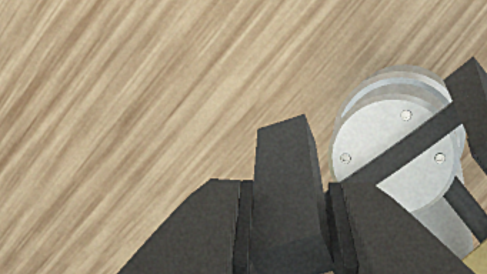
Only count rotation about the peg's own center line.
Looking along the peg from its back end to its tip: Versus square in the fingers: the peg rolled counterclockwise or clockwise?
Counterclockwise
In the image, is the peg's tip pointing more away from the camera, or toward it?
Away
